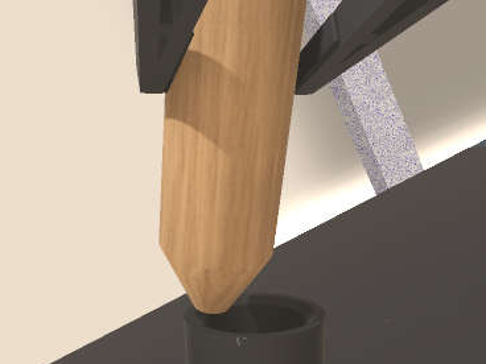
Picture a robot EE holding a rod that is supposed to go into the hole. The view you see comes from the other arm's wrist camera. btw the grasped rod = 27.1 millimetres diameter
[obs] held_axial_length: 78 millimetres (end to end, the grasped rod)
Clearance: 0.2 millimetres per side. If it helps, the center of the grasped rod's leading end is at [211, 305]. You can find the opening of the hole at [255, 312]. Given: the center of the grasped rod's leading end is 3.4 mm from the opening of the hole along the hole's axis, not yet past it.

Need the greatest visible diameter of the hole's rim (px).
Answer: 106
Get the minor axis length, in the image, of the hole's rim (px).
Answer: 33
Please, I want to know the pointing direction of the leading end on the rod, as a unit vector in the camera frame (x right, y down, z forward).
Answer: [-0.13, 0.87, 0.47]
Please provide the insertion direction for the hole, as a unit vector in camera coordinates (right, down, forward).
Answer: [0.00, 0.95, 0.32]
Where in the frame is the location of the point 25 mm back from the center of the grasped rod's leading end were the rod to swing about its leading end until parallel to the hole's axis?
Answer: [208, 204]
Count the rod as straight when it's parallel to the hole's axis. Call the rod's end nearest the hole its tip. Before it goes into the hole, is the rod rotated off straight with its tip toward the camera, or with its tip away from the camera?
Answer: It's rotated with its tip away from the camera.
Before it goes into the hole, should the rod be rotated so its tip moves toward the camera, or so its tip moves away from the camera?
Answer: It should be rotated so its tip moves toward the camera.
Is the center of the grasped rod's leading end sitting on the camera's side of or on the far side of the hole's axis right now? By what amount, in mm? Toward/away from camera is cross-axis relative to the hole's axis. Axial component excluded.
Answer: 3.6 mm to the camera's side
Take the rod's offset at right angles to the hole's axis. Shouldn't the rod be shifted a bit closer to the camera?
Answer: No
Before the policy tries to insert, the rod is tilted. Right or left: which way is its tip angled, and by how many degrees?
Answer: Left, 6 degrees
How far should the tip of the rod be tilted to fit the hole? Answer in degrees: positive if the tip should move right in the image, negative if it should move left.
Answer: +6°
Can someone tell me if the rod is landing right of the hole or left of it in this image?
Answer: It's landing left of it.
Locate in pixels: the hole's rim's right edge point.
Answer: [307, 311]
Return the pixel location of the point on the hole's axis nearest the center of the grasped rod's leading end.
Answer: [254, 300]
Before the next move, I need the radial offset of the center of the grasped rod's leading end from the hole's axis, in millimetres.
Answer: 11.5
